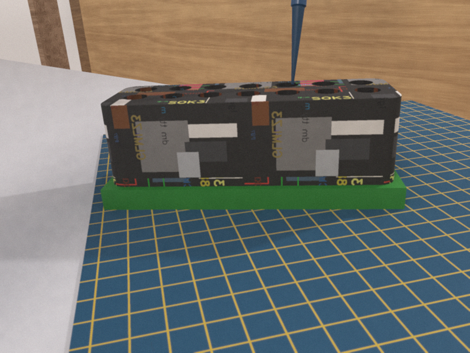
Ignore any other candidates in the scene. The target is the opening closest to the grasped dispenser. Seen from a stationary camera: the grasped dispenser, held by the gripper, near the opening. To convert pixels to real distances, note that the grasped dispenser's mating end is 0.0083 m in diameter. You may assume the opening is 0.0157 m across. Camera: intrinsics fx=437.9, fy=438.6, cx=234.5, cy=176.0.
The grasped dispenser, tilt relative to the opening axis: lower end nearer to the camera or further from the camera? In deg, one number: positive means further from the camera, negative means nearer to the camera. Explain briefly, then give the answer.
If it were straight, the grasped dispenser would be seen about 79° from end-on
It's seen about 97° from end-on
Its top leans 97 - 79 = 18° further from the camera, so its lower end points nearer to the camera
Answer: -18

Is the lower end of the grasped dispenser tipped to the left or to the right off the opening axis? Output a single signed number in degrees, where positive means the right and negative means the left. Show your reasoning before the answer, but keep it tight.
Lower end at [292, 84]
50 mm back along its center line: [298, 7]
If it were straight, that would be at [292, 4]
The difference has a component of 6.3 px to the right
At about 1.57 px/mm, that's 6.3 / 1.57 = 4.0 mm
Its top leans asin(4.0 / 50) = 5° that way, so its lower end points to the left
Answer: -5
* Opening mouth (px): [286, 84]
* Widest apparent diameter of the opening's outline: 23 px
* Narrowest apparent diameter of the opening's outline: 5 px
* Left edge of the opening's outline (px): [275, 85]

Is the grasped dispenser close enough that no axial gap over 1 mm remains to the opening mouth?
Yes
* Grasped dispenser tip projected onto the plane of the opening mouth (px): [292, 85]
